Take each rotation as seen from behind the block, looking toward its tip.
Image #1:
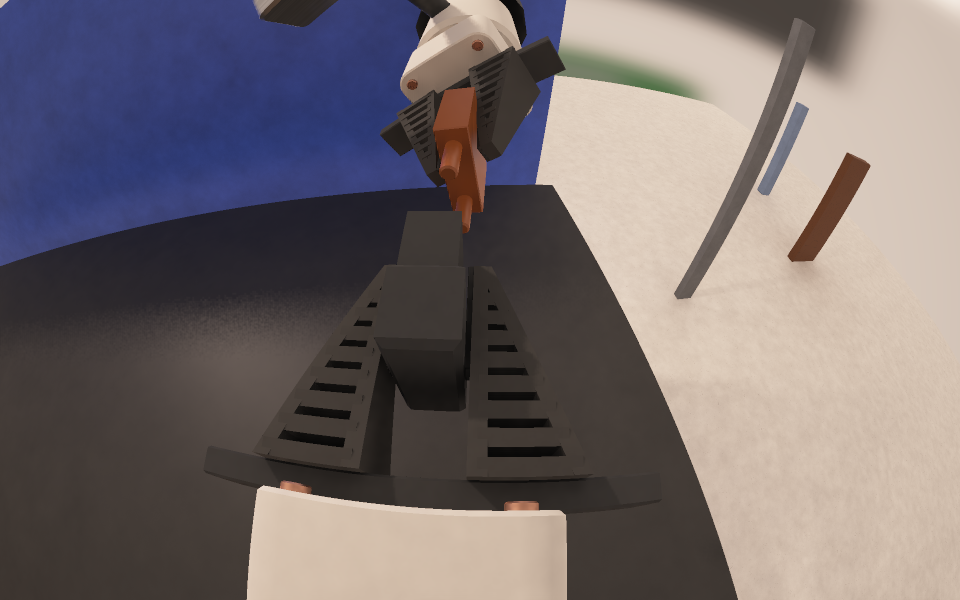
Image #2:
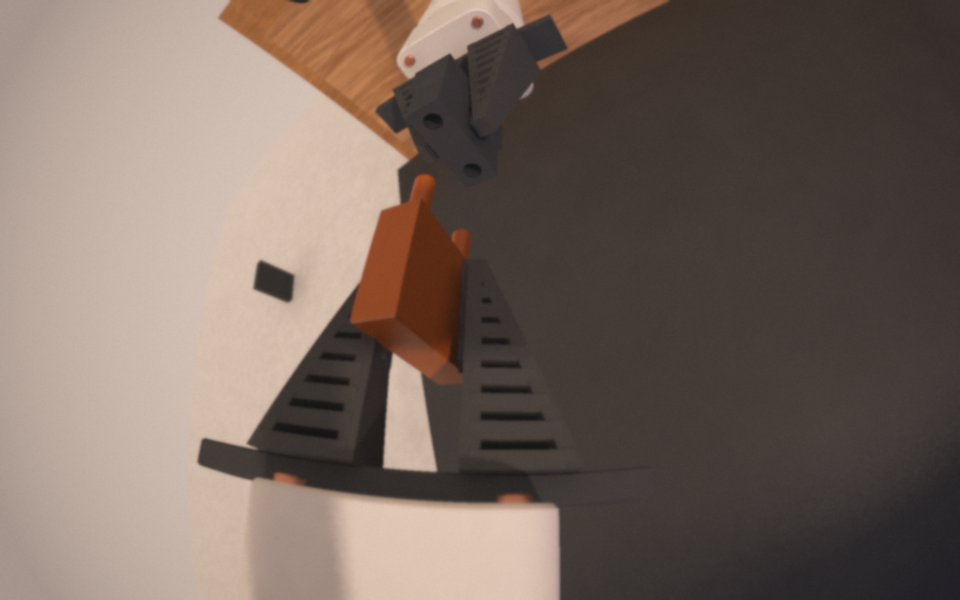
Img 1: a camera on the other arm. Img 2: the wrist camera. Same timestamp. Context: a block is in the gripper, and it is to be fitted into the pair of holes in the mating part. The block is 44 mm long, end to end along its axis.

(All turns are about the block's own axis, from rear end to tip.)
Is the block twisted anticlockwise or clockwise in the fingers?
anticlockwise
